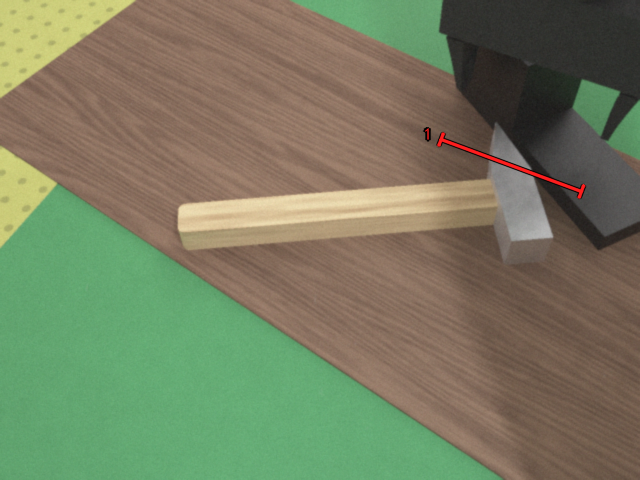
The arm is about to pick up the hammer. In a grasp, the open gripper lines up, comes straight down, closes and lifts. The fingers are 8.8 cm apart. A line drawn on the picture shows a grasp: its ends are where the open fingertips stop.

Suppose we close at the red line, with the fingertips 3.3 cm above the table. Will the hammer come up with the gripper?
No.
